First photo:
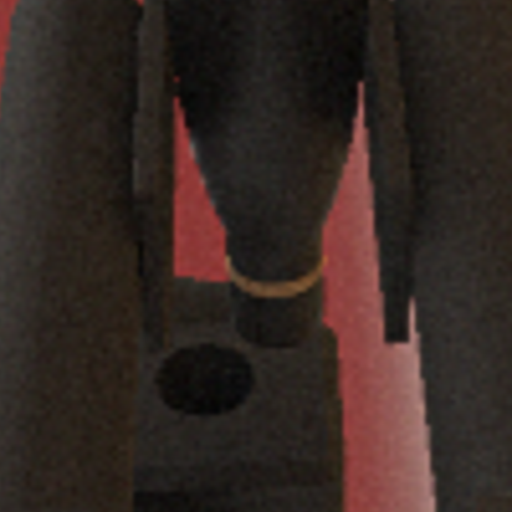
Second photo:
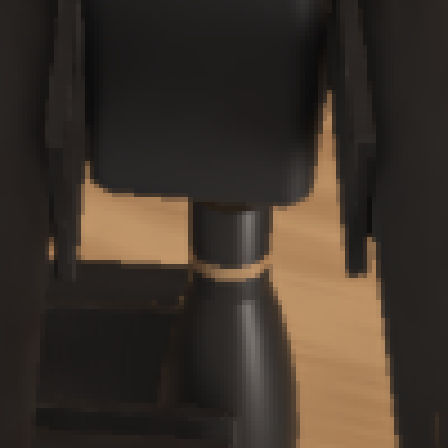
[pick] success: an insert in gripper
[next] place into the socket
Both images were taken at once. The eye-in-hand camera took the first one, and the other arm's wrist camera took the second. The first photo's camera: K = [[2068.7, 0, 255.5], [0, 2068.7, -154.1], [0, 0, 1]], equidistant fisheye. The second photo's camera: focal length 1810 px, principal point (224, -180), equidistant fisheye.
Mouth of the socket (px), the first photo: (204, 379)
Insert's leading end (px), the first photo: (277, 317)
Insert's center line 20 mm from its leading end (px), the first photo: (272, 179)
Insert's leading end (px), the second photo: (231, 189)
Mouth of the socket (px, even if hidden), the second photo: (225, 159)
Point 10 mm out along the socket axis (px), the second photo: (224, 231)
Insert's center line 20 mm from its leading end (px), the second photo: (229, 319)
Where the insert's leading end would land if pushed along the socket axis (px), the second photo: (232, 122)
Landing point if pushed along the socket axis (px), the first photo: (278, 378)

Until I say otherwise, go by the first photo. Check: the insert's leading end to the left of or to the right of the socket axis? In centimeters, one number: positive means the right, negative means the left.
0.82

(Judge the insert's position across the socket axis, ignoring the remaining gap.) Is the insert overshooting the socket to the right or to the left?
right

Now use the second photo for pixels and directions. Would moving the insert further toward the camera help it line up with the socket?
Yes

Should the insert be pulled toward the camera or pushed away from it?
pulled

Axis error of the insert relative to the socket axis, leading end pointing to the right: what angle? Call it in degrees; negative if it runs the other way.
0

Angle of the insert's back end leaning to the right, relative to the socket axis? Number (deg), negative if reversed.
0
